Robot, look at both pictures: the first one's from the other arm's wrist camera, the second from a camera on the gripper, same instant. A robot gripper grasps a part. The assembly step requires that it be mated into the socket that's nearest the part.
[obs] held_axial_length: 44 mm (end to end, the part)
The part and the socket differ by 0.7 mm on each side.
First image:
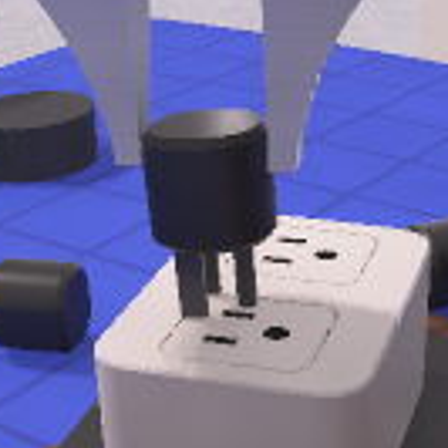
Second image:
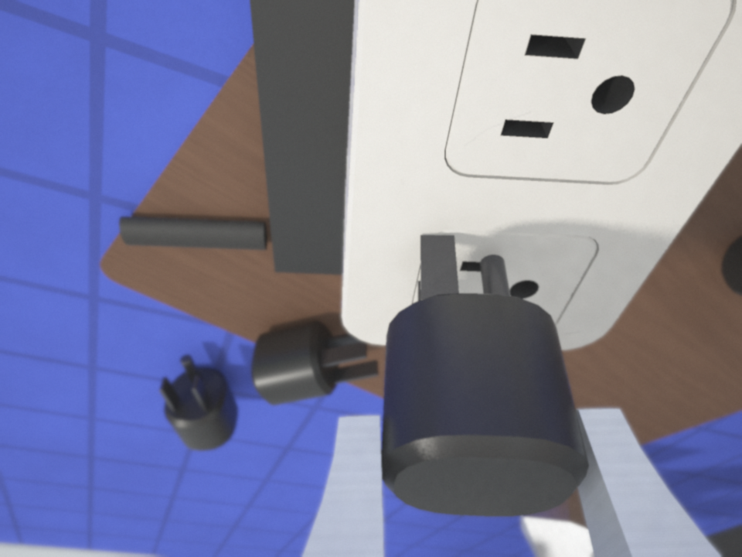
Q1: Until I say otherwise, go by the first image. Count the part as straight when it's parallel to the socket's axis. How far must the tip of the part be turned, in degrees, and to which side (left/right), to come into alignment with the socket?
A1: 4 degrees, left

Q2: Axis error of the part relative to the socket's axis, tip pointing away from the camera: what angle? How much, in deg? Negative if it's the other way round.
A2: -1

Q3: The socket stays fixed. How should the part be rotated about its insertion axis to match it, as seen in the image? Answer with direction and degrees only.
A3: clockwise 6 degrees

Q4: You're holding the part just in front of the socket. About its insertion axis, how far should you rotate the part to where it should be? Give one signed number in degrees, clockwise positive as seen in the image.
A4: +6°

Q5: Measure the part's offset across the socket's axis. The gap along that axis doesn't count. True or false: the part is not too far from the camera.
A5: False

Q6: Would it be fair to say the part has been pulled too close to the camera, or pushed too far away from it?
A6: pushed

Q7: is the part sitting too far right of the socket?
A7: no

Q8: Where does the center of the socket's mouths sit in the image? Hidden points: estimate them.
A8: [251, 330]

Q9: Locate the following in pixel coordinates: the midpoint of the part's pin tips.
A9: [223, 305]

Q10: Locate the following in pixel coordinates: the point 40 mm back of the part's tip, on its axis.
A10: [206, 140]

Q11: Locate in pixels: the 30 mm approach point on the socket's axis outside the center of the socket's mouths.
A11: [248, 205]

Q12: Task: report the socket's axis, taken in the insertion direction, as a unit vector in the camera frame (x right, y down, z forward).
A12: [0.01, 0.83, 0.56]

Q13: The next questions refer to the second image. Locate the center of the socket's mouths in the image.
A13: [496, 288]

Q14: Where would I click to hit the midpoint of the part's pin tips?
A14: [461, 260]

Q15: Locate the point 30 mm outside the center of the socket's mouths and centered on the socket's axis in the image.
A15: [528, 421]

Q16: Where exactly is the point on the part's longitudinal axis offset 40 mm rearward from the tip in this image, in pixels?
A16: [479, 461]

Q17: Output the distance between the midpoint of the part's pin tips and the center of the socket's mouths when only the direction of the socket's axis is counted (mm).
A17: 0.8 mm

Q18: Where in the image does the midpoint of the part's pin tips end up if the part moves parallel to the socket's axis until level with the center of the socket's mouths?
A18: [460, 258]

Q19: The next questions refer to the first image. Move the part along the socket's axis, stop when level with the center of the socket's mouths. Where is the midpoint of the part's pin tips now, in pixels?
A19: [223, 308]
